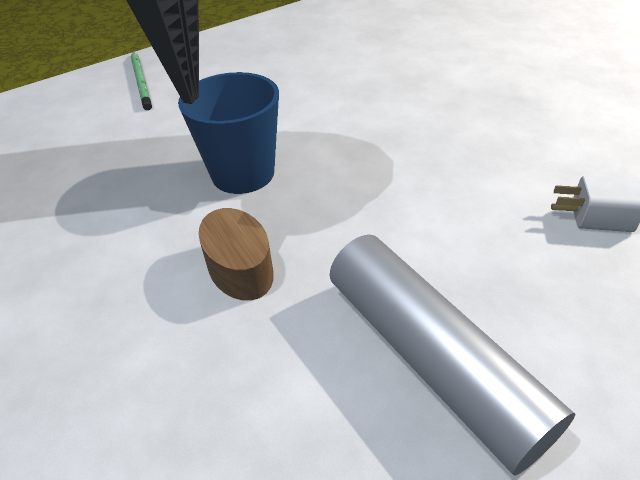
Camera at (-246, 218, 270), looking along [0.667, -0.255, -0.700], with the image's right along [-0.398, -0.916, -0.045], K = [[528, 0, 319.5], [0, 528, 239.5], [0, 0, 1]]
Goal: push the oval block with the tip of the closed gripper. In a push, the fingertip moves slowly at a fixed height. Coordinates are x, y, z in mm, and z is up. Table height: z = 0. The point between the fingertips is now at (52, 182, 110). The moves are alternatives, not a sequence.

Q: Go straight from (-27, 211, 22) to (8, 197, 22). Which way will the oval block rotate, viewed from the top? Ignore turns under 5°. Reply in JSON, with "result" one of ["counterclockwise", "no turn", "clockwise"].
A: {"result": "clockwise"}

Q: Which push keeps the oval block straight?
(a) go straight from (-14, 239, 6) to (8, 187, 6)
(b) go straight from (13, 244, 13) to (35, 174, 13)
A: (a)

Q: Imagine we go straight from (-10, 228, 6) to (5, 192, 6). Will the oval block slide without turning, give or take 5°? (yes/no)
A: yes
